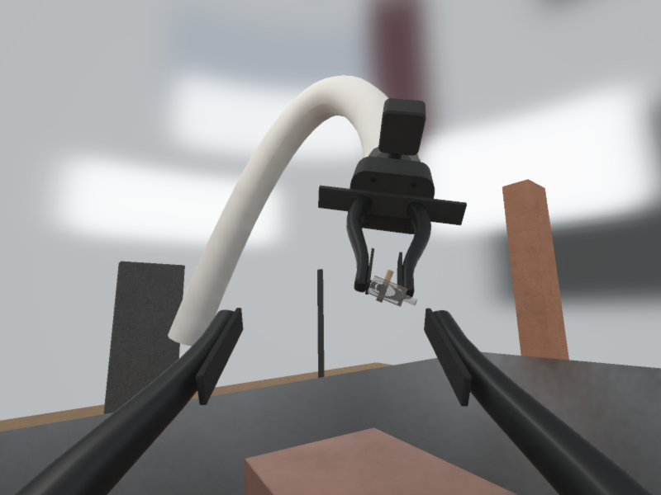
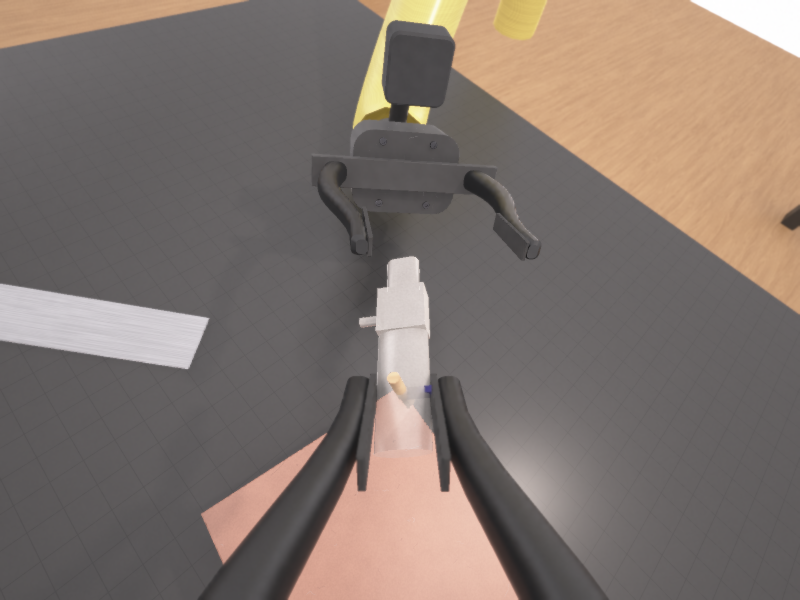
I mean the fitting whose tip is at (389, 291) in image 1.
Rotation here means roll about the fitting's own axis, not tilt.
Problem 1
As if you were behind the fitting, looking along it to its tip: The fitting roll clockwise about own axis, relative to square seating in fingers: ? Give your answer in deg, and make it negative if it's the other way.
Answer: -14

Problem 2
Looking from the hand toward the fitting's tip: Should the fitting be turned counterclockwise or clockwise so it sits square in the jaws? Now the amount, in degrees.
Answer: Clockwise, 14°

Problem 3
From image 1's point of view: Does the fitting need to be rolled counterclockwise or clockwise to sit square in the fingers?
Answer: Counterclockwise
